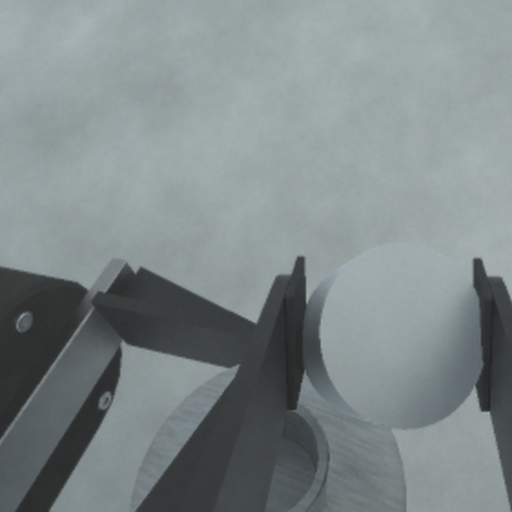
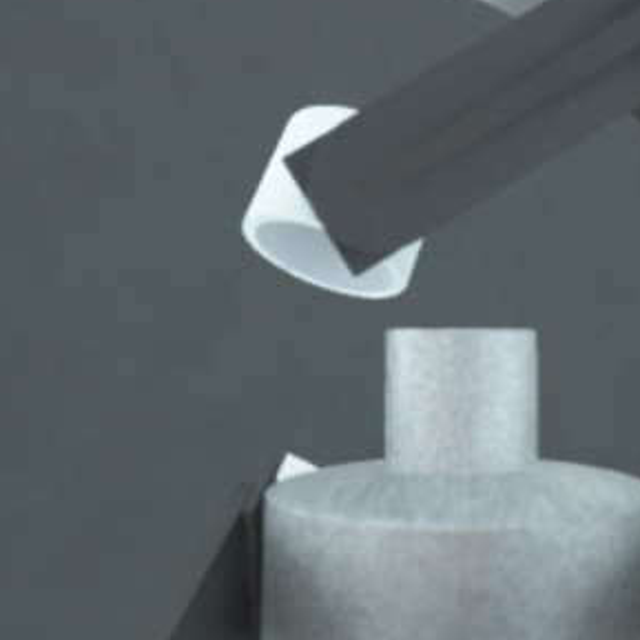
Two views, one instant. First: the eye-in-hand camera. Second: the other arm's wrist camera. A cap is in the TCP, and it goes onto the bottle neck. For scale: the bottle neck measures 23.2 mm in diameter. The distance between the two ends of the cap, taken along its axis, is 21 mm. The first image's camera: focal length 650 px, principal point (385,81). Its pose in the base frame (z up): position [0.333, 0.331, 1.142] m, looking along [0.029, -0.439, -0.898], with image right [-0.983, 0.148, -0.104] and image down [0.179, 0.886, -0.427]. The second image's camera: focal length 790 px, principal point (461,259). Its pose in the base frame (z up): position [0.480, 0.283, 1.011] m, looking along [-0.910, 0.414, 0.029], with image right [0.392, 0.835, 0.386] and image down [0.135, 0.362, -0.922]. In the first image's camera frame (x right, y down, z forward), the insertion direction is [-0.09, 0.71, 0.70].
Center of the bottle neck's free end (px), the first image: (267,458)
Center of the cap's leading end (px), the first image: (373,335)
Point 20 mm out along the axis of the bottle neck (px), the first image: (263,421)
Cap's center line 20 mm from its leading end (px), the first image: (404,331)
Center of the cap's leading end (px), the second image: (324,259)
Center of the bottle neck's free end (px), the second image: (461,330)
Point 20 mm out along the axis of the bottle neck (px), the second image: (461,202)
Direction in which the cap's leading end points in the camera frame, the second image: [-0.28, 0.87, -0.40]
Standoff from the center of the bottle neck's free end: 12 mm
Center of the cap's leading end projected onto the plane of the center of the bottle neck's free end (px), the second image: (322,331)
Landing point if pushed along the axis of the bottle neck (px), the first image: (368,361)
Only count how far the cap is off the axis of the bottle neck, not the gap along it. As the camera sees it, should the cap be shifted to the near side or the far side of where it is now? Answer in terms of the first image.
the near side
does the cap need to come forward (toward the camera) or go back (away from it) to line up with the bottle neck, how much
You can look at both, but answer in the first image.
forward, 19 mm
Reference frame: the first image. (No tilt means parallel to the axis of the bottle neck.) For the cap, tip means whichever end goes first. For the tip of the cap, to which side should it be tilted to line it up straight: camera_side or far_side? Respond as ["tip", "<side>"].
["tip", "camera_side"]
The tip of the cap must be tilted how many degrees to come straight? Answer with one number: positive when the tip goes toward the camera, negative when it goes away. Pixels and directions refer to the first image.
+22°
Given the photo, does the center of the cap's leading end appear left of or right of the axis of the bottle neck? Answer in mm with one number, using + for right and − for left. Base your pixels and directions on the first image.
19
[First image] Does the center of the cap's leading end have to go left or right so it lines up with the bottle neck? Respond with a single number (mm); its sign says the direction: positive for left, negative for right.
19
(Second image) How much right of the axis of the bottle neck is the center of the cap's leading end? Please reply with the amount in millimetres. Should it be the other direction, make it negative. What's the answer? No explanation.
-22
